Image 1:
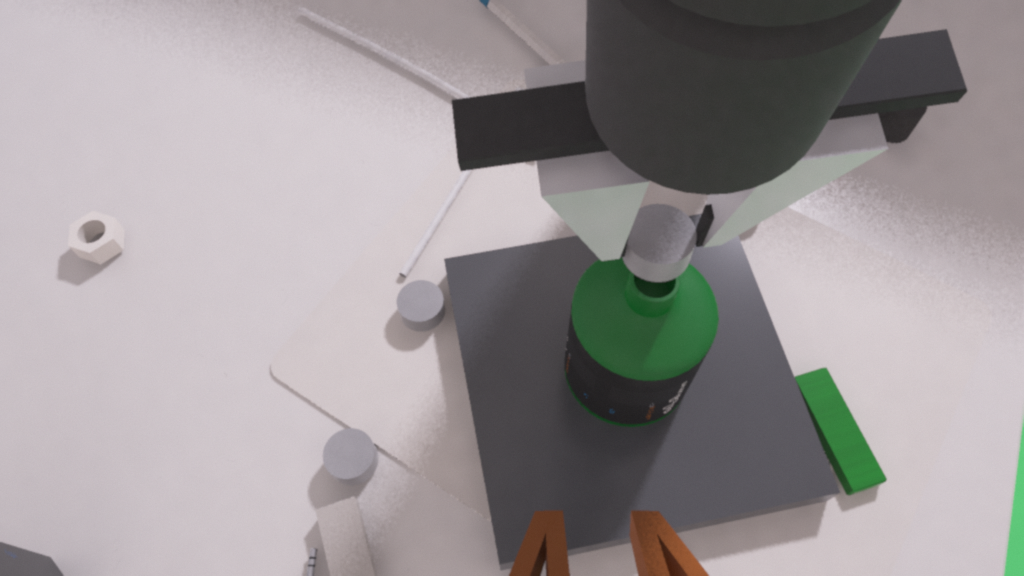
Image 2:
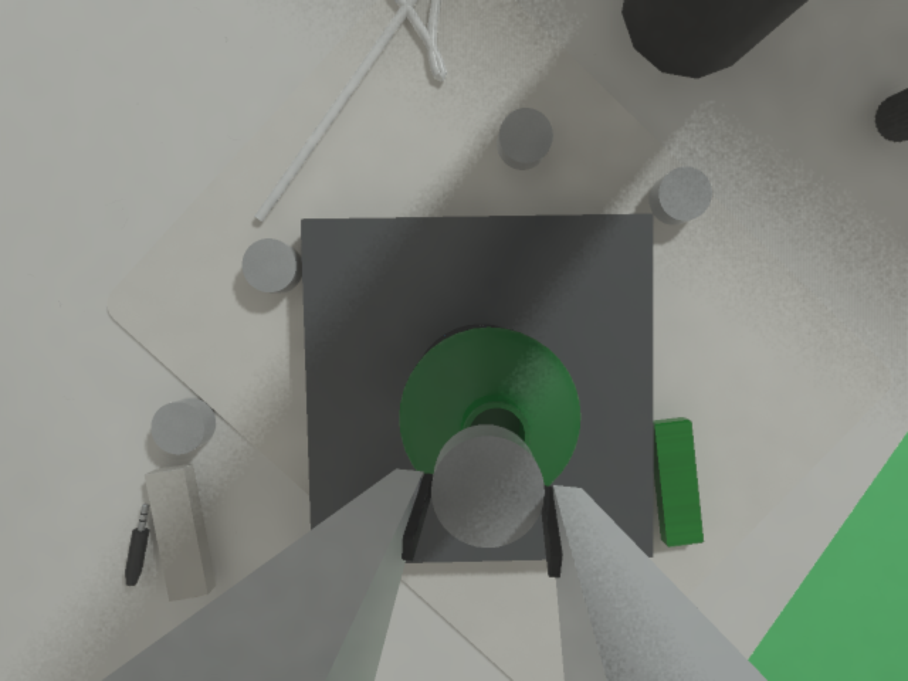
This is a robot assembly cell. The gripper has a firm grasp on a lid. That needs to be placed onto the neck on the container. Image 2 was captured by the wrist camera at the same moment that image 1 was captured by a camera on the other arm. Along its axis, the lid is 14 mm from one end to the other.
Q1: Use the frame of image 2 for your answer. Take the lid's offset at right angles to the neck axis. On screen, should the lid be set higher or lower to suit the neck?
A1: higher
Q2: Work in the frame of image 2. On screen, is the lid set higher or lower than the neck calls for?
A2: lower
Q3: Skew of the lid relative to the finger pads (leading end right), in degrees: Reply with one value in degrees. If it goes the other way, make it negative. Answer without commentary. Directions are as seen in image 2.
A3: -3.9
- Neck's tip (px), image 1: (654, 279)
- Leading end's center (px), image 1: (655, 252)
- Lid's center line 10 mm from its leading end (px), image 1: (659, 238)
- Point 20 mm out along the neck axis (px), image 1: (662, 255)
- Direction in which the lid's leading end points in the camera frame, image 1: [0.03, 0.47, 0.88]
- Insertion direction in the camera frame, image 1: [0.01, 0.47, 0.88]
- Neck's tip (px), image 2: (496, 436)
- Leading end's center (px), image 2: (485, 475)
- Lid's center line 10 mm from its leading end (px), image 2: (487, 487)
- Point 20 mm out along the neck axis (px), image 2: (502, 452)
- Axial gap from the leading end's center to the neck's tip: 29 mm
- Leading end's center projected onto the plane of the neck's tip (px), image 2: (479, 446)
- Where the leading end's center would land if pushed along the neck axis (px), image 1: (644, 288)
